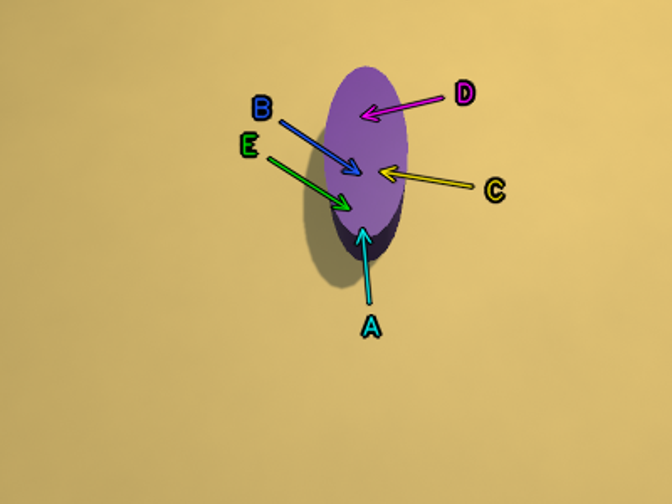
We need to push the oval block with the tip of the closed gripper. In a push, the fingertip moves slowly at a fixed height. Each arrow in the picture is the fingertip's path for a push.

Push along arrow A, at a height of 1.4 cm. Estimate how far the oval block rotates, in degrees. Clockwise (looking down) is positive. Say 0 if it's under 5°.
0
